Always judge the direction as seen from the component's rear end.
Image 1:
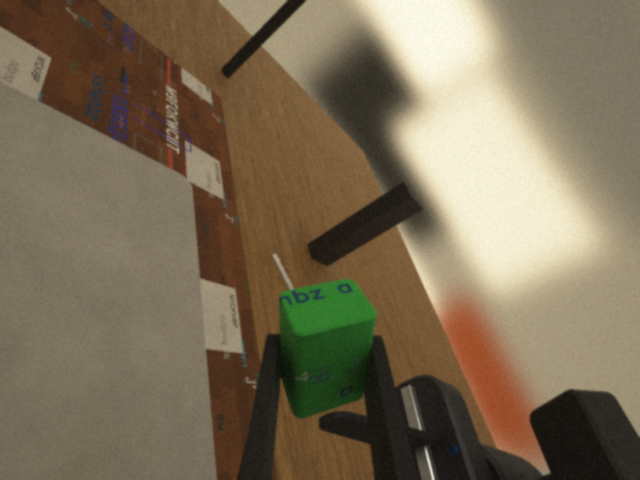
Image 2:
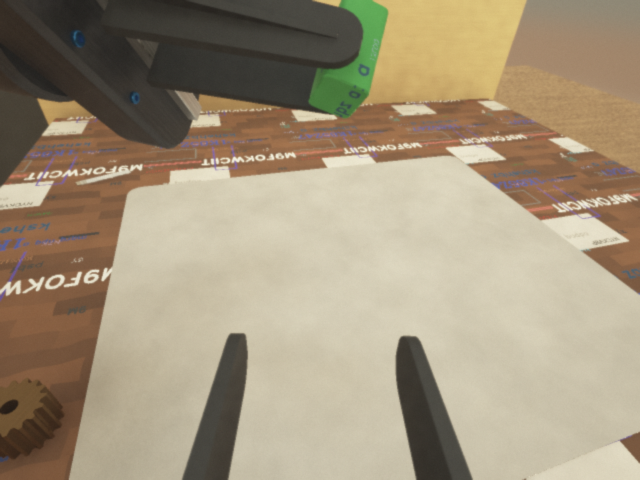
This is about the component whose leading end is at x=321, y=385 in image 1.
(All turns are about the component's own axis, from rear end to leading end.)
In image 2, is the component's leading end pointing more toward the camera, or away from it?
toward
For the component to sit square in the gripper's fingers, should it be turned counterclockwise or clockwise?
clockwise
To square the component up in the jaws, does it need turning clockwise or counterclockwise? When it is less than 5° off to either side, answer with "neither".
clockwise
